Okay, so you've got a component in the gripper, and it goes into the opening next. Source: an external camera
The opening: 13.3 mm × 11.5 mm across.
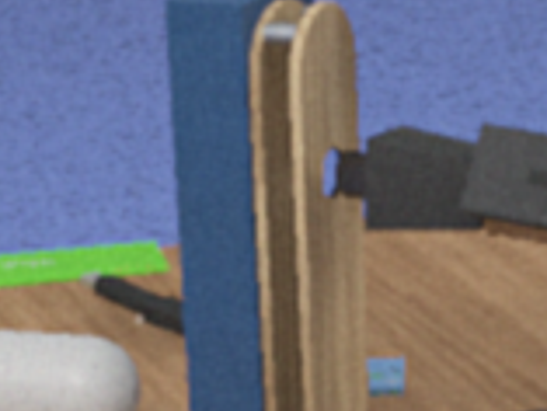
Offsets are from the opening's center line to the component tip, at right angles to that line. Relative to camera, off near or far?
Near
